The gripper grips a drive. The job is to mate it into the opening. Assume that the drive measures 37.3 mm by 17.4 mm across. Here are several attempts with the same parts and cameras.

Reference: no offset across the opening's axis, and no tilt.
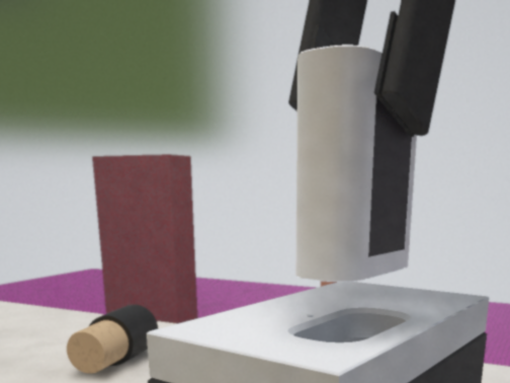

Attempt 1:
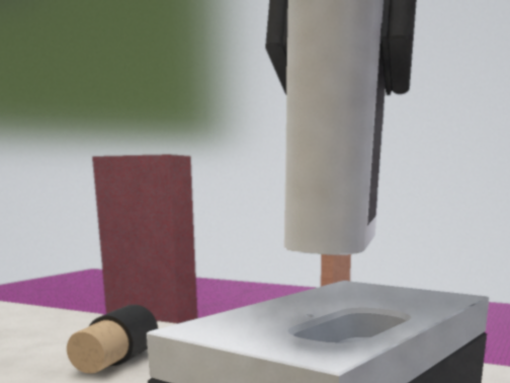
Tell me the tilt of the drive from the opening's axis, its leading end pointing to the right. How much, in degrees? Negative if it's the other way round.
-1

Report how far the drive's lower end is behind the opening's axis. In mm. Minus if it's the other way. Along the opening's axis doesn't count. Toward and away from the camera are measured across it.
-9.8

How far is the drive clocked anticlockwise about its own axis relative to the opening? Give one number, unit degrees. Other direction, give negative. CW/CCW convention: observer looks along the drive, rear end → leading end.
22

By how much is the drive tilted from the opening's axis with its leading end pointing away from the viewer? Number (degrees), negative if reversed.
3

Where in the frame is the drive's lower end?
(332, 241)

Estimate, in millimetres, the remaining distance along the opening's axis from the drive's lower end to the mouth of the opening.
21.7 mm

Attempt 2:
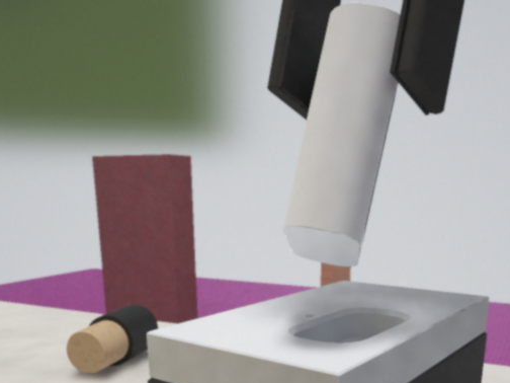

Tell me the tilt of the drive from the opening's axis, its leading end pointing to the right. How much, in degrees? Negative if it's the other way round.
-11

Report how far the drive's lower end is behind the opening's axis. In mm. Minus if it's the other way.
-7.8

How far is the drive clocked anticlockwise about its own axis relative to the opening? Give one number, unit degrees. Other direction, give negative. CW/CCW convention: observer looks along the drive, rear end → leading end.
27

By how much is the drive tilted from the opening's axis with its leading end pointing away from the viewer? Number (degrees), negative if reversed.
-18

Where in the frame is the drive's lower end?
(323, 249)

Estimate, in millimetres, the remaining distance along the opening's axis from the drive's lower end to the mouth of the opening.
19.7 mm

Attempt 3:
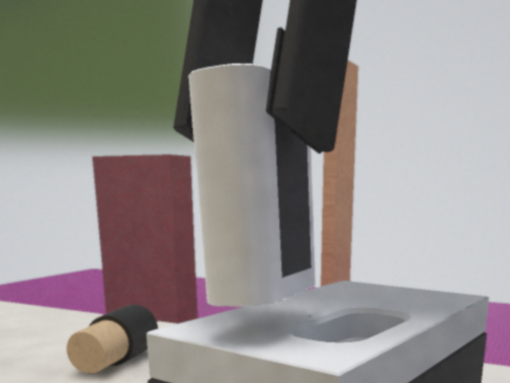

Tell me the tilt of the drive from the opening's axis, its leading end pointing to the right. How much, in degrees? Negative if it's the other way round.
3

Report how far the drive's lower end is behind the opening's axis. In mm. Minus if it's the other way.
-6.8

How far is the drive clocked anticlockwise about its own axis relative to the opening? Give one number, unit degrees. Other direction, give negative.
14

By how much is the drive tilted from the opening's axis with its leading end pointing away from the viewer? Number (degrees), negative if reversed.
-2

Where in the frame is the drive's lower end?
(265, 293)

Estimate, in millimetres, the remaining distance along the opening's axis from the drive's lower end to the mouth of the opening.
8.8 mm

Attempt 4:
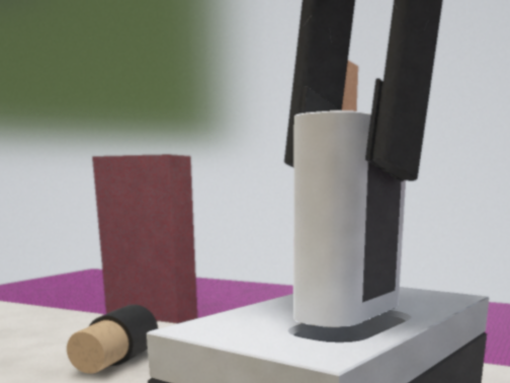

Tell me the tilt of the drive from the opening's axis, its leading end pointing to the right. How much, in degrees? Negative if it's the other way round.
0

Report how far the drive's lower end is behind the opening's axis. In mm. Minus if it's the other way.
4.5

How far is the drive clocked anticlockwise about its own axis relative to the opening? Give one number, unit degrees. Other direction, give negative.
2

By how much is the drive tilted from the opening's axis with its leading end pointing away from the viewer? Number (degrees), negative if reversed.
0

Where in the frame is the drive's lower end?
(348, 311)

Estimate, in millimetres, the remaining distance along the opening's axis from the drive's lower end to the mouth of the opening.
2.0 mm

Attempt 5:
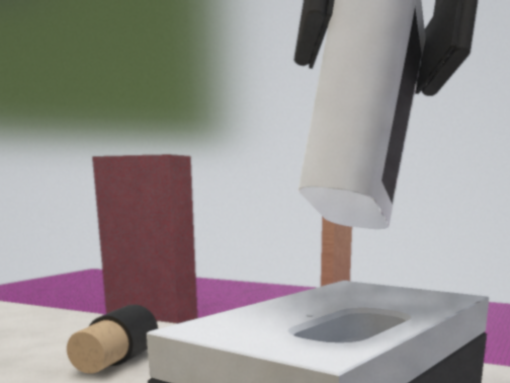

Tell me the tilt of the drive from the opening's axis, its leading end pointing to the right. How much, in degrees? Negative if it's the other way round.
-9

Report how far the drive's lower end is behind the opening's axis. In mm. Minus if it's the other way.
-4.2

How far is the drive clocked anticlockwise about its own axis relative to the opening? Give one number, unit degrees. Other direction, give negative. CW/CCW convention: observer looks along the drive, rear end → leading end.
16

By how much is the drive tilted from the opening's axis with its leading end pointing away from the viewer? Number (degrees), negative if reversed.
-15

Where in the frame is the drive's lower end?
(347, 210)

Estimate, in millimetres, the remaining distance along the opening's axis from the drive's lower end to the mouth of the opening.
28.4 mm
